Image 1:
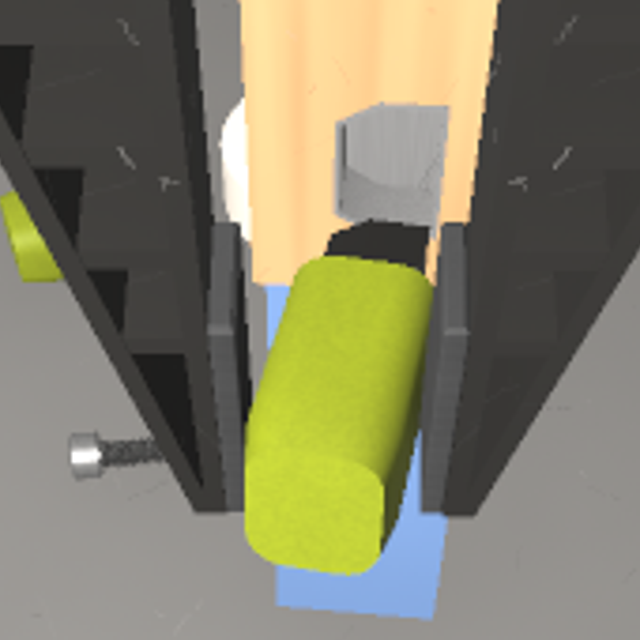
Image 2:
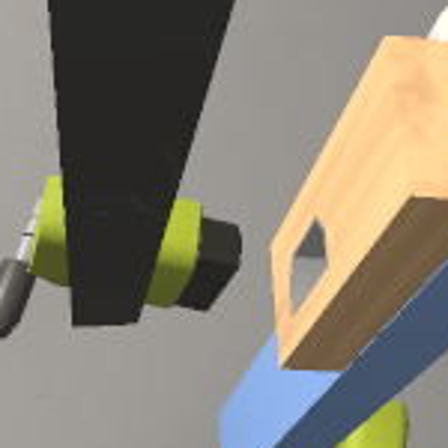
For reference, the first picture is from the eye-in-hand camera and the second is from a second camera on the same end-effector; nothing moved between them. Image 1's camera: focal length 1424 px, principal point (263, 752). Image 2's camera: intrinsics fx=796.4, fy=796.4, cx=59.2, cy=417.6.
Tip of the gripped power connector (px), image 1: (376, 283)
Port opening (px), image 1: (388, 173)
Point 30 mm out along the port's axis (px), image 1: (366, 365)
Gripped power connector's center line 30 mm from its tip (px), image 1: (326, 467)
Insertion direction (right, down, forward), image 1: [0.12, -0.88, 0.45]
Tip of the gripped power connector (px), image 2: (224, 266)
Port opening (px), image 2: (306, 264)
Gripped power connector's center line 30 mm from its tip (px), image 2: (74, 233)
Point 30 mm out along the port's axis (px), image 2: (151, 253)
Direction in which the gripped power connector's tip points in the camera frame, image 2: [0.98, 0.19, 0.12]
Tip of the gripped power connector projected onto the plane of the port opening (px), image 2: (301, 271)
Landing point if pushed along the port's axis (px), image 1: (387, 191)
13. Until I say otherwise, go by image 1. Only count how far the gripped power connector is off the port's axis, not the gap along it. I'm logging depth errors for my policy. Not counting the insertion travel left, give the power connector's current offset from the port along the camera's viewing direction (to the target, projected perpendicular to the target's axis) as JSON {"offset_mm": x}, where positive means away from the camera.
{"offset_mm": 2.7}
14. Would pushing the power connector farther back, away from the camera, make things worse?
Yes
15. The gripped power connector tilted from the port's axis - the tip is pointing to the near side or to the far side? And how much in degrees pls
Far side, 6.2 degrees
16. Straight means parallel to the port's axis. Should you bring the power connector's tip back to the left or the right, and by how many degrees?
The left, 5.8°
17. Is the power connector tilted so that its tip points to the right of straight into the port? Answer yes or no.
yes
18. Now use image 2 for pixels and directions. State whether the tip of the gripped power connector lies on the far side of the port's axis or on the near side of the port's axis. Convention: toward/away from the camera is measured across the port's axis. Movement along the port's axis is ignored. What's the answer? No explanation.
Far side
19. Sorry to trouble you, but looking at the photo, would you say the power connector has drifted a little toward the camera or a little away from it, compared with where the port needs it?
away
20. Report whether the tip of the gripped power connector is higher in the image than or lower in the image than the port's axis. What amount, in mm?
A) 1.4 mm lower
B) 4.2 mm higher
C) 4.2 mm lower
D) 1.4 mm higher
A
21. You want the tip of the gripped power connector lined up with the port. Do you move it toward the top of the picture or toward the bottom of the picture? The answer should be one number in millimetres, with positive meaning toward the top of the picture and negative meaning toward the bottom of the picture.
1.4
